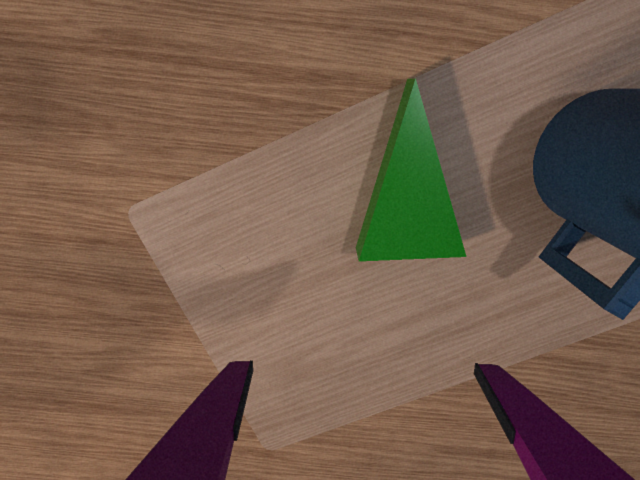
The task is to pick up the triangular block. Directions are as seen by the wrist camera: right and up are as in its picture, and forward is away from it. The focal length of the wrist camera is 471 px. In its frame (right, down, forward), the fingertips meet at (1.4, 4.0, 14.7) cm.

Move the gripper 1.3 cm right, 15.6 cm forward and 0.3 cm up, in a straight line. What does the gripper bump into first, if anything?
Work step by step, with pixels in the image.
Path of the gripper's tip: (363, 366) to (361, 296)
Height above the table: 16.6 cm to 1.6 cm
Nothing is in the way.
Answer: Nothing
